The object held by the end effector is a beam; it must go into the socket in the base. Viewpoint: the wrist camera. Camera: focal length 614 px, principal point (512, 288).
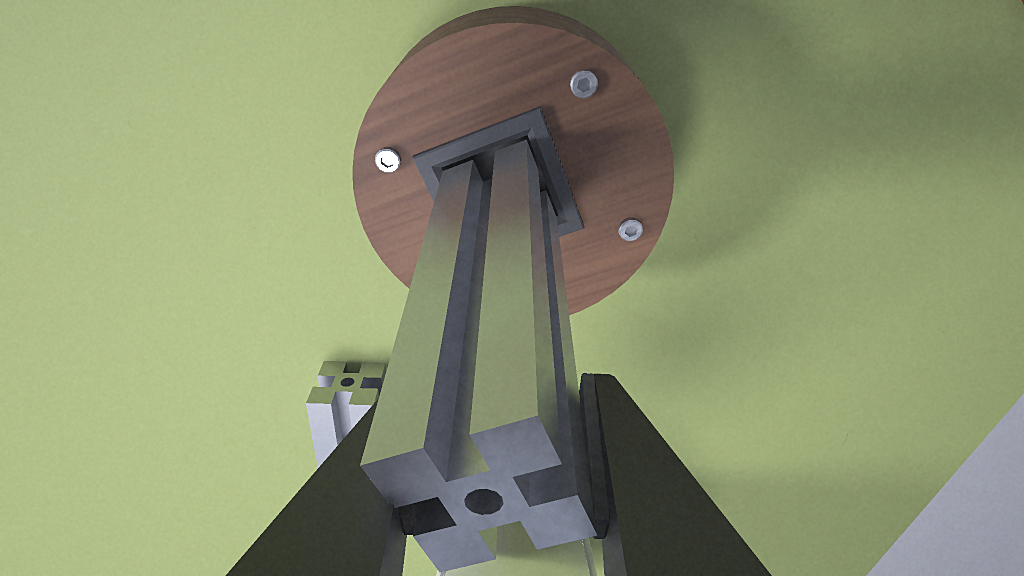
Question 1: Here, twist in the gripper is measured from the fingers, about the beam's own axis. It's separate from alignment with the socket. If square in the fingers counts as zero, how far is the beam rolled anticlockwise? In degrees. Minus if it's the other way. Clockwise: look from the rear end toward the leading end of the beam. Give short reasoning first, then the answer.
Across its leading end, its midline runs from (460, 209) to (542, 180)
Square in the fingers, that would run from (456, 194) to (544, 195)
So it's rolled about 22° anticlockwise
So: 22
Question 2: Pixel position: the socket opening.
(501, 194)
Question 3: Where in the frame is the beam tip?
(500, 195)
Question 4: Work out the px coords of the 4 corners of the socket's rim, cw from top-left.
(440, 170), (527, 137), (558, 218), (476, 246)
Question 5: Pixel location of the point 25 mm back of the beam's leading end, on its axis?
(498, 246)
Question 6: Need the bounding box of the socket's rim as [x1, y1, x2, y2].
[440, 137, 558, 246]
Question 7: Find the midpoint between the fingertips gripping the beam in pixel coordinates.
(507, 379)
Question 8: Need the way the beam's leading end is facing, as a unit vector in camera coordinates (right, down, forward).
[0.01, -0.53, 0.85]
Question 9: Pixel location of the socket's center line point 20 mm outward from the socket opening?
(498, 234)
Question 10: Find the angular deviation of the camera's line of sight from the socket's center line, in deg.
23
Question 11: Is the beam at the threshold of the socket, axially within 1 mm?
Yes
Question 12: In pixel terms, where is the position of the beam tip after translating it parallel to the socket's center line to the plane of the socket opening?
(500, 194)
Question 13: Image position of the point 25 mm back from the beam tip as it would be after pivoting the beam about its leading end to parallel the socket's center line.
(497, 246)
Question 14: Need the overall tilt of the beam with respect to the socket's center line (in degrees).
0
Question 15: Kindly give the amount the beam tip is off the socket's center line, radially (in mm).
0.0
